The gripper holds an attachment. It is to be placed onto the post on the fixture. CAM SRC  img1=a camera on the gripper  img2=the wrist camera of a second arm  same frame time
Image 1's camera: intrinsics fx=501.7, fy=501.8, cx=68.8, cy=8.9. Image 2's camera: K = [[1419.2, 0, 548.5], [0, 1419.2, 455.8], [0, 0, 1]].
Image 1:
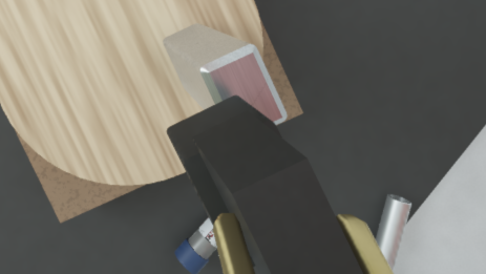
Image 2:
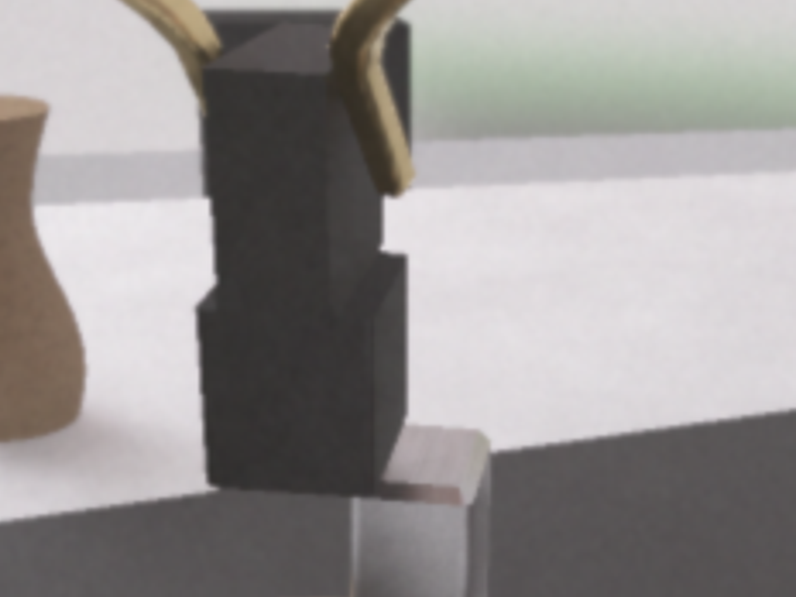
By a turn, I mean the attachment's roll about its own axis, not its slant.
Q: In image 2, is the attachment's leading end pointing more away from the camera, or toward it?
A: away
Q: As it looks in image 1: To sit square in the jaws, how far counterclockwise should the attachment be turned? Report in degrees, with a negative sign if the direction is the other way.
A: -26.7
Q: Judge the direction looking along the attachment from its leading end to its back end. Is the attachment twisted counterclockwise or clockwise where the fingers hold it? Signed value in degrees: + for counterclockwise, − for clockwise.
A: -26.7
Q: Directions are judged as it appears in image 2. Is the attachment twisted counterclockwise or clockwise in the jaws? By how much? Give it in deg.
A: 26.7° counterclockwise
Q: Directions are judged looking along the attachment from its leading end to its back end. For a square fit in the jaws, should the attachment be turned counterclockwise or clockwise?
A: counterclockwise
